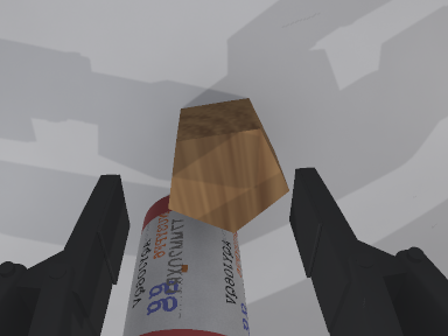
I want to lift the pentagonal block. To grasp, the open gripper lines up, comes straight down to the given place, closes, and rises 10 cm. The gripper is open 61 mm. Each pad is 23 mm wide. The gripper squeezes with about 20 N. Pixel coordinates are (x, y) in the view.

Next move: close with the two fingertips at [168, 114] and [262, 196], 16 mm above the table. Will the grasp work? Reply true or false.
true
